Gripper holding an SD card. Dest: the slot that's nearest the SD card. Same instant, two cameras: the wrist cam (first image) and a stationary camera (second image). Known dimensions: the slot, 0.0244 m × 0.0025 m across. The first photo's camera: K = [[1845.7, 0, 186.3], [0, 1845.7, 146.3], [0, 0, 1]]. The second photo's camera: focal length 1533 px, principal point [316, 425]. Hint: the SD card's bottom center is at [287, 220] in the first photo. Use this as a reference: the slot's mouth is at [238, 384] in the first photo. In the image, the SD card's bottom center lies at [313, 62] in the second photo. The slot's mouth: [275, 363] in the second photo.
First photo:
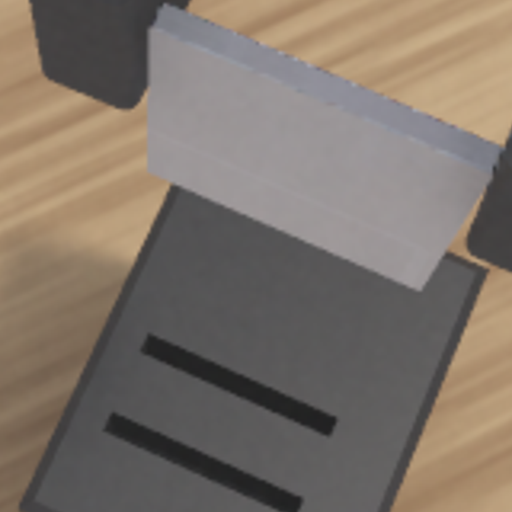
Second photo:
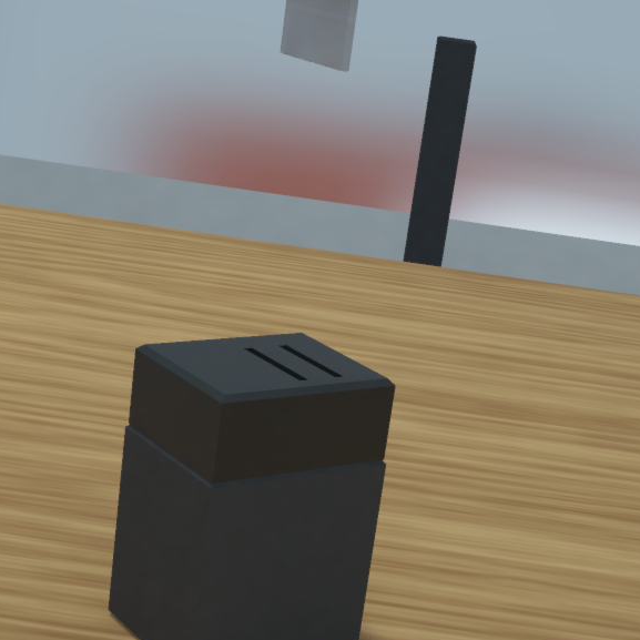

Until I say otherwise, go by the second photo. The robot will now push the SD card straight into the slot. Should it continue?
Yes. It's lined up and straight, so slide it straight in.

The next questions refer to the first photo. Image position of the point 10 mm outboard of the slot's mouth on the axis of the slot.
[243, 368]

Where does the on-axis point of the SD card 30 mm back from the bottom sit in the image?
[323, 96]

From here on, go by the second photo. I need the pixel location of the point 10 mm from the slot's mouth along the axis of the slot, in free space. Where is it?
[280, 323]

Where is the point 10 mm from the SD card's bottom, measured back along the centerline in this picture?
[319, 16]

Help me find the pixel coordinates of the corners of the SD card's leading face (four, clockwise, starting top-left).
[279, 52], [287, 53], [348, 71], [341, 71]

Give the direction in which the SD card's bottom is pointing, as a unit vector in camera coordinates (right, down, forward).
[-0.13, 0.93, 0.33]

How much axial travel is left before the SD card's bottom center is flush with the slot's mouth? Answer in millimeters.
71.3 mm

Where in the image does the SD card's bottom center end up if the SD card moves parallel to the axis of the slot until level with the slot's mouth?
[275, 363]

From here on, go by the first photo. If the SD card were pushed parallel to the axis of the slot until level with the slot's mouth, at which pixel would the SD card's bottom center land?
[238, 384]
